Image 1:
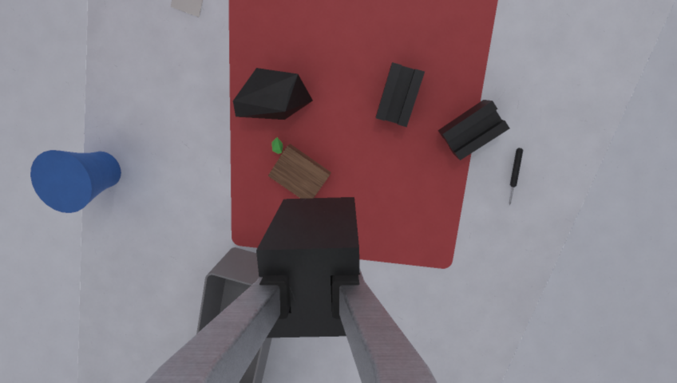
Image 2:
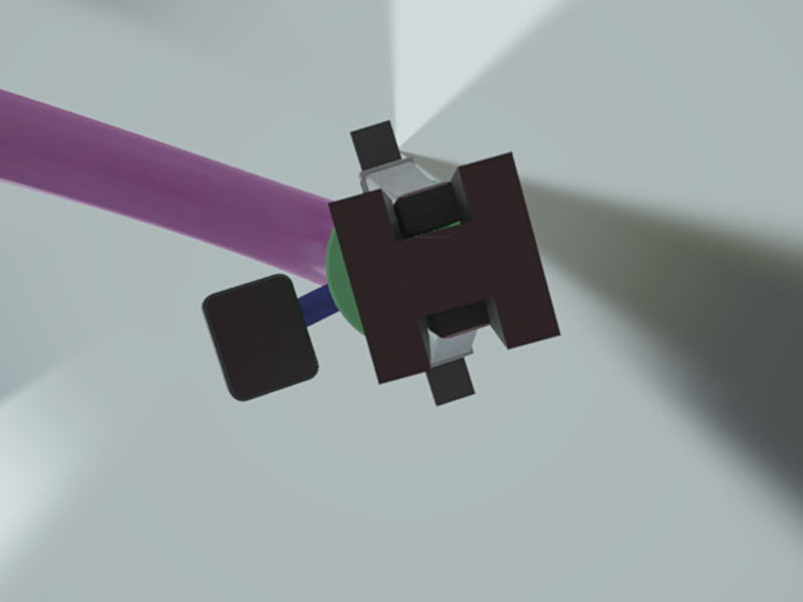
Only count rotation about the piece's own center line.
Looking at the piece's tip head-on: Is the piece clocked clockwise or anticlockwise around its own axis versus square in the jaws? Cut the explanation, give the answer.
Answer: Clockwise

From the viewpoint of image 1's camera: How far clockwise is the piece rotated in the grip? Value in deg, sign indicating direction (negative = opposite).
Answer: -2.0

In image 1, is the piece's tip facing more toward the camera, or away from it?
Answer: Away
